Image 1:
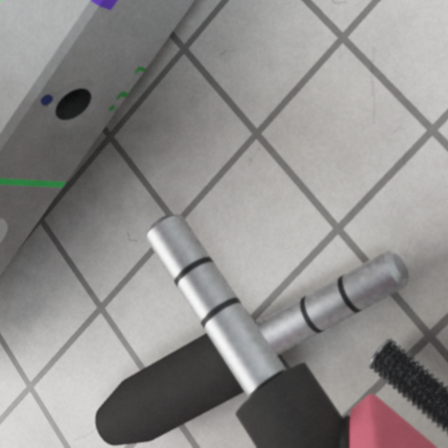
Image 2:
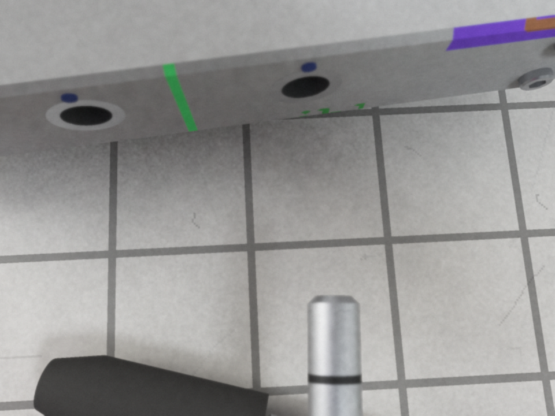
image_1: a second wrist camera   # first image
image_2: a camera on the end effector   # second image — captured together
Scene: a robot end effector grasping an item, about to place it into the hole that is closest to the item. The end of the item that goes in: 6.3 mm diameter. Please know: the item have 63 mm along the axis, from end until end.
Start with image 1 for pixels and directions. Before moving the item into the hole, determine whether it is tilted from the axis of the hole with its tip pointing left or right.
right
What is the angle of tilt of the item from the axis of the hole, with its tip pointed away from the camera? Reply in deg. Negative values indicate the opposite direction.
-3
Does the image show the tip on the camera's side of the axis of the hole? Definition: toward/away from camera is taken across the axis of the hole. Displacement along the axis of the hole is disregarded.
yes
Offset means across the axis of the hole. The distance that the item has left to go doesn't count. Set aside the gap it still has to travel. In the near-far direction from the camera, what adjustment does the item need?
Move it farther from the camera.
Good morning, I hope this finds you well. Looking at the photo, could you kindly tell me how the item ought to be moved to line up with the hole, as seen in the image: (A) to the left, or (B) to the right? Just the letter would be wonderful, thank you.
B
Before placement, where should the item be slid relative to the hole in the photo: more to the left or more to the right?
It should be slid more to the right.
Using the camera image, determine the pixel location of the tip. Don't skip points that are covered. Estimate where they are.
[162, 223]
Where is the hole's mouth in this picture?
[73, 104]
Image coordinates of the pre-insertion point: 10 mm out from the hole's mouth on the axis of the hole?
[107, 141]
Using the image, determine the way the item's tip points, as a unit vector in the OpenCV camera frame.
[-0.59, -0.73, 0.34]
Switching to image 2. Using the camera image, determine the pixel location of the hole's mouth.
[305, 87]
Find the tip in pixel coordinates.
[333, 296]
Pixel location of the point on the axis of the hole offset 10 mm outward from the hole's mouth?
[317, 155]
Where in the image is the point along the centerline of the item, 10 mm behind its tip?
[334, 382]
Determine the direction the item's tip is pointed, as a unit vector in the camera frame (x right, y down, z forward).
[0.01, -0.98, 0.22]
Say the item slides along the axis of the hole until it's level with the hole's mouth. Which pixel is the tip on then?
[297, 79]
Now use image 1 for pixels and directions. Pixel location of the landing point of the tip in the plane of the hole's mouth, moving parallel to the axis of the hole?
[56, 108]
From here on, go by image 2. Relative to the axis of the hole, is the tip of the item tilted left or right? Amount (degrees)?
right, 9 degrees
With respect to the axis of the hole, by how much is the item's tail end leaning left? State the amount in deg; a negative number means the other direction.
+9
